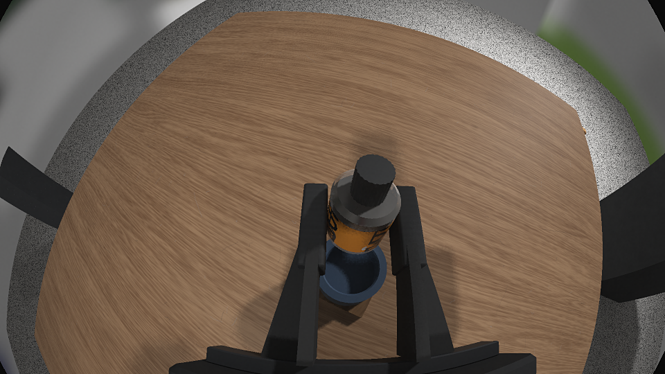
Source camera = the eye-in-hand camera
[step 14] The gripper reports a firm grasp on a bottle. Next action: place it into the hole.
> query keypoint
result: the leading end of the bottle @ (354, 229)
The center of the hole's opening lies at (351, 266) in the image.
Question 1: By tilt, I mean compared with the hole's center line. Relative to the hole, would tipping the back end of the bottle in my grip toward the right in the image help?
No
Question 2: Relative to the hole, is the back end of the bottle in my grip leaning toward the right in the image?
Yes
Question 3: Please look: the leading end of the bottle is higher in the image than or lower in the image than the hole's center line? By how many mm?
7 mm higher
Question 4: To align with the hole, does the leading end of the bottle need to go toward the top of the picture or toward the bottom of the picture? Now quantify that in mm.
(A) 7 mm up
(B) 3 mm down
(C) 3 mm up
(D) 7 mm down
D
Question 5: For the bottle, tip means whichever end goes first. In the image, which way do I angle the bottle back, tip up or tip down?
Tip up
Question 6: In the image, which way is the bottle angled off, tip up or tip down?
Tip down
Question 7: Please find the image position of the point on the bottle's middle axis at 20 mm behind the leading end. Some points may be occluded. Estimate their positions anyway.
(363, 204)
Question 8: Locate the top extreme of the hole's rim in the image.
(350, 240)
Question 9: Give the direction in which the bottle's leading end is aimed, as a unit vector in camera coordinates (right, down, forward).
[-0.09, 0.61, 0.79]
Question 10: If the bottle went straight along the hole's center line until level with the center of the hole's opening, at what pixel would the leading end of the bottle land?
(347, 255)
